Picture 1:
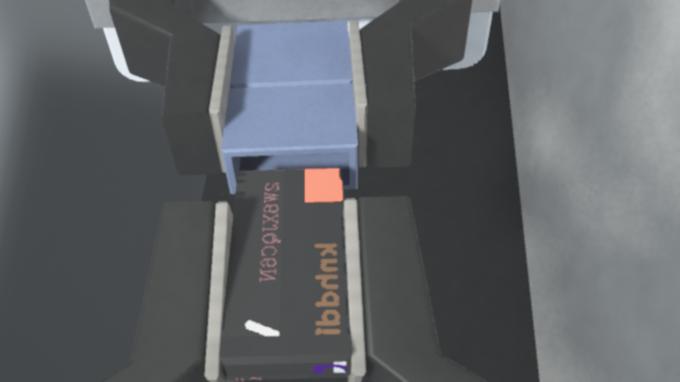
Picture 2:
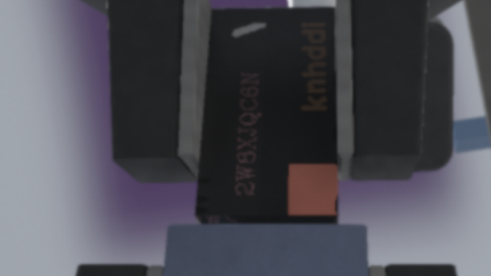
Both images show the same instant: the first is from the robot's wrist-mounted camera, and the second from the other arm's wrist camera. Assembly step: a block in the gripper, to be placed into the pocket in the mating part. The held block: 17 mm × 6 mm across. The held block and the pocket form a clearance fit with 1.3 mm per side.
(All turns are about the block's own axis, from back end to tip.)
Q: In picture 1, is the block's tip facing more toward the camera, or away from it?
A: away
